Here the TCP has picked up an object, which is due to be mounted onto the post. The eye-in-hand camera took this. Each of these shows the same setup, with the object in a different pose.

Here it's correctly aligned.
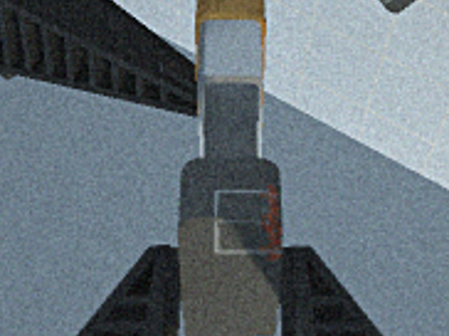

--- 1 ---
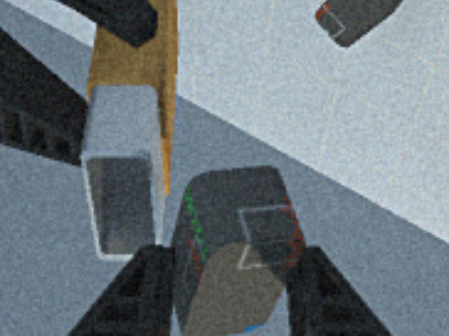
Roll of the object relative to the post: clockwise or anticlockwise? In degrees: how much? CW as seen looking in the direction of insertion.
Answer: 10 degrees clockwise
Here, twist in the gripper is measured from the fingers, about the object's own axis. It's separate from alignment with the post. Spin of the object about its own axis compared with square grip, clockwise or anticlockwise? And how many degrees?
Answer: 12 degrees clockwise
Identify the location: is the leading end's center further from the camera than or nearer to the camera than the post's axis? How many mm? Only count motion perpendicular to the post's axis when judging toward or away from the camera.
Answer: 4.0 mm nearer
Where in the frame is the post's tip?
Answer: (123, 208)
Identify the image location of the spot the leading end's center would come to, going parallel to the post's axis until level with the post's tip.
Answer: (218, 199)
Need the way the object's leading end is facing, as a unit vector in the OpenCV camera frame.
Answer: [-0.28, -0.86, 0.42]

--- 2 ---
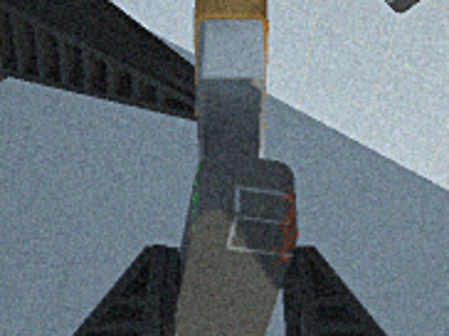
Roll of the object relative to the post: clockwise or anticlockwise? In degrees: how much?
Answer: 11 degrees clockwise
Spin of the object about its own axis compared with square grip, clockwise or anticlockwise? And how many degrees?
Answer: 11 degrees clockwise
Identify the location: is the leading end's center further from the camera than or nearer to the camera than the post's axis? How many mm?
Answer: 5.4 mm further
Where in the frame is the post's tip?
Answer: (230, 141)
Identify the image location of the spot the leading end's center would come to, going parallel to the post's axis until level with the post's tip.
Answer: (231, 163)
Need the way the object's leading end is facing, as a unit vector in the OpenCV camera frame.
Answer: [-0.01, -0.75, 0.66]
